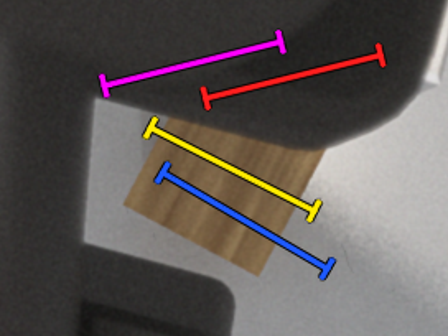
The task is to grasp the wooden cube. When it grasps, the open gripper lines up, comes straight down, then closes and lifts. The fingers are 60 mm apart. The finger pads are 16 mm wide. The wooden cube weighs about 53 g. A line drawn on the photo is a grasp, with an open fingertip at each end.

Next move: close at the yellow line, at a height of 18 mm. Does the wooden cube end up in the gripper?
Yes
